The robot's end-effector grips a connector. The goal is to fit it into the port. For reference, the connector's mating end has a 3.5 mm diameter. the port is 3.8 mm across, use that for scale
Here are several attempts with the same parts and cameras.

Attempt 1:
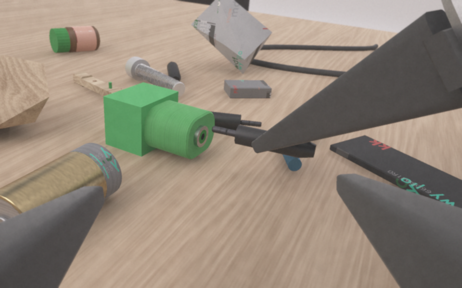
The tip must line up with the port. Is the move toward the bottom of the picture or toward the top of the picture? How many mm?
down, 5.6 mm
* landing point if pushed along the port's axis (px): [203, 126]
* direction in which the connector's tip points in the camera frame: [-0.94, -0.21, 0.25]

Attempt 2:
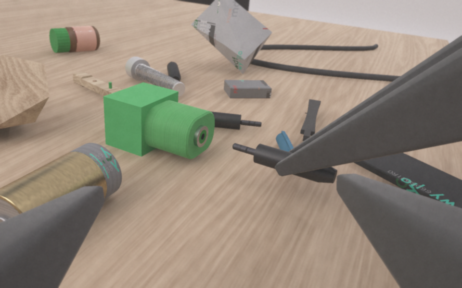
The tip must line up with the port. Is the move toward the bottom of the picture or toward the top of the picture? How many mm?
0.0 mm
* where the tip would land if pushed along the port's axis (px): [202, 136]
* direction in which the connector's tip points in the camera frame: [-0.88, -0.27, 0.38]

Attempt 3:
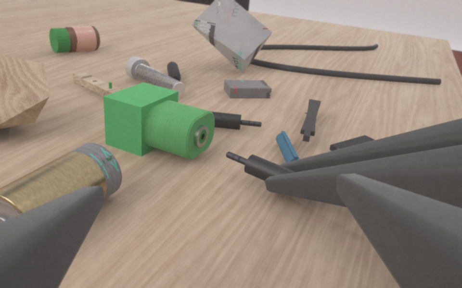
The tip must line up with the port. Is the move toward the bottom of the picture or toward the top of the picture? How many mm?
up, 5.1 mm
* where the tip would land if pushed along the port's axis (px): [201, 146]
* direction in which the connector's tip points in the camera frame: [-0.83, -0.34, 0.44]

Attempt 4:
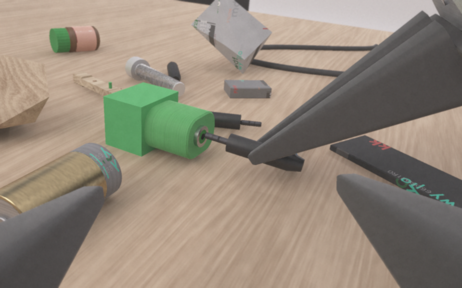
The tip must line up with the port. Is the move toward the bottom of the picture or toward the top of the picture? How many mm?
down, 1.3 mm
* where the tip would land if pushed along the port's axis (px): [202, 134]
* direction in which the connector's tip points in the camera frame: [-0.93, -0.29, 0.24]

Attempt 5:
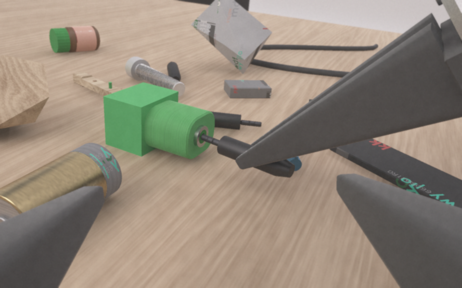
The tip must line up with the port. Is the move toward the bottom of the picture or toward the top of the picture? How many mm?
up, 0.2 mm
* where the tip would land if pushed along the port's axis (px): [201, 136]
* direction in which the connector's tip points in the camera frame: [-0.81, -0.31, 0.49]

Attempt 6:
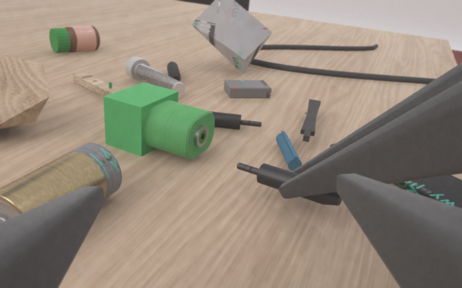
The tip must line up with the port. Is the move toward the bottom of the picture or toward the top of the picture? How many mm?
up, 9.0 mm
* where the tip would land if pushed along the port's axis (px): [195, 151]
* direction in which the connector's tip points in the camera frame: [-0.84, -0.25, 0.48]

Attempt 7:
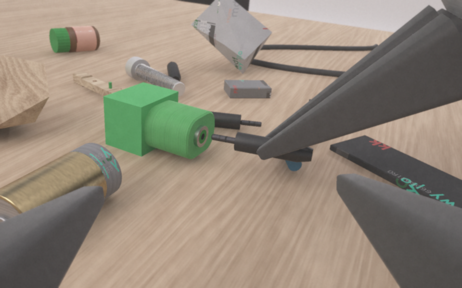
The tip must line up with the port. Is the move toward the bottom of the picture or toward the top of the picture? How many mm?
down, 1.5 mm
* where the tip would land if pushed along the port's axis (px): [205, 134]
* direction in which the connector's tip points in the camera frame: [-0.96, -0.18, 0.23]

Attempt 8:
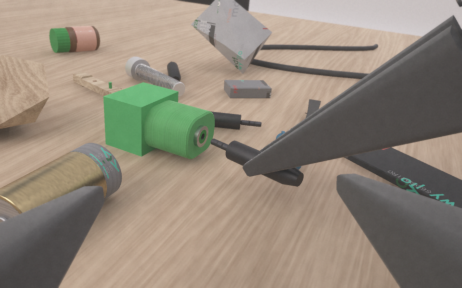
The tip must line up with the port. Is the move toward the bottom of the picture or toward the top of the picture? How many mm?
up, 0.8 mm
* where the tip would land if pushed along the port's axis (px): [199, 137]
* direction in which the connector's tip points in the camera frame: [-0.75, -0.33, 0.57]
